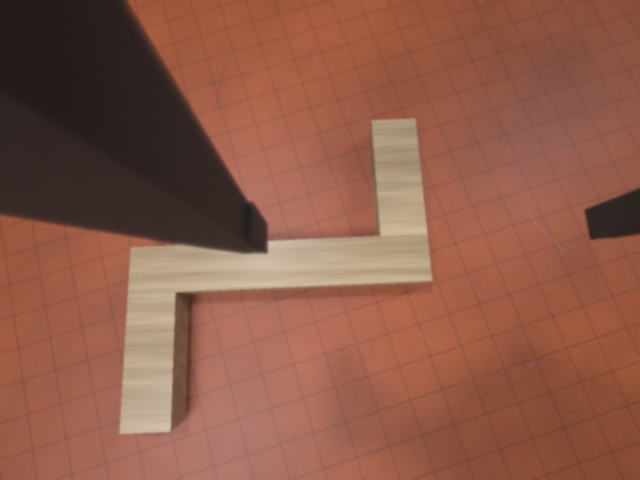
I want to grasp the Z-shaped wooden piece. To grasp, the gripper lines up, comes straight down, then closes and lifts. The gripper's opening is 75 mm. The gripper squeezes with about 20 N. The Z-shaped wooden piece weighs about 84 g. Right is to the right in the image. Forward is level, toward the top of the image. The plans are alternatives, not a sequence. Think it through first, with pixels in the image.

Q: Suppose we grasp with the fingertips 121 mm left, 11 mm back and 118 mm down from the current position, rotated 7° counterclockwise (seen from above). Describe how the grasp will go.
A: Open fingertips: [82, 308] and [216, 285]
Their height above the table: 7 mm
Way in: a finger hits the Z-shaped wooden piece at [211, 277].
Answer: A finger hits the Z-shaped wooden piece on the way in.

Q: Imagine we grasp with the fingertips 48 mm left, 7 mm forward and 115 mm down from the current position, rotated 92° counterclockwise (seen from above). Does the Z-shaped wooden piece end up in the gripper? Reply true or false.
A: Open fingertips: [278, 199] and [285, 333]
Their height above the table: 9 mm
Way in: clear.
The fingers overlap it by 10 mm from their tips.
Width at the pads: 24 mm
Once gripped, the pads press on it head-on.
Weight: about 84 g
Center of mass: [281, 265], 1 mm horizontally from the middle of where it's gripped
The pads can hold that.
Answer: true
